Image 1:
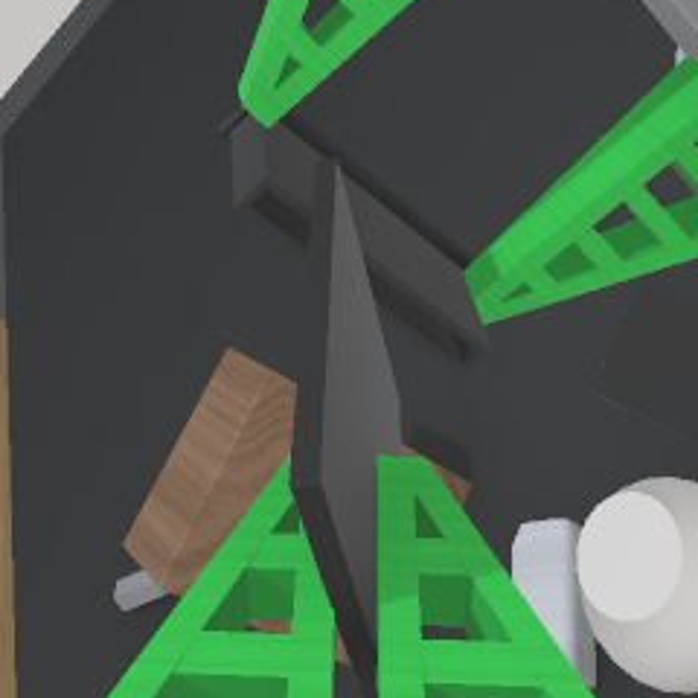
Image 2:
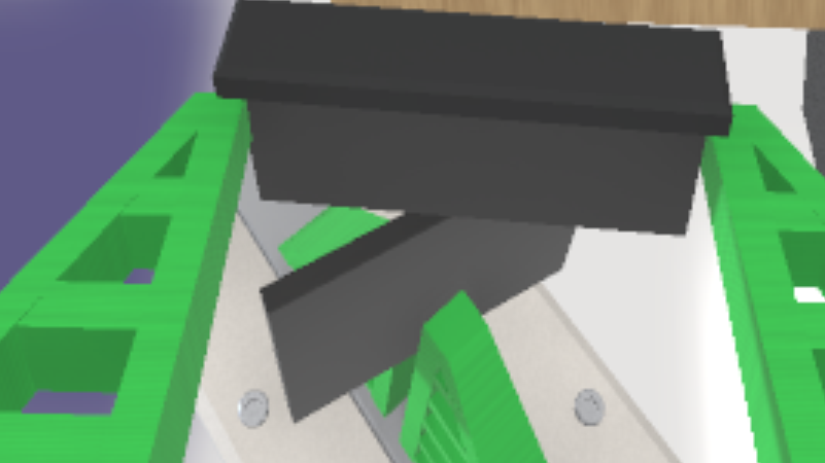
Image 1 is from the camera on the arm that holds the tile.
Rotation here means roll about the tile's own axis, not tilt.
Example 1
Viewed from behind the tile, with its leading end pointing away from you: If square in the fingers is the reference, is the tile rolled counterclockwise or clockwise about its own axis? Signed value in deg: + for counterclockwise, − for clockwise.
12

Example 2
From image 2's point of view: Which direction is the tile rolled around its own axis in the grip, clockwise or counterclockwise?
Clockwise
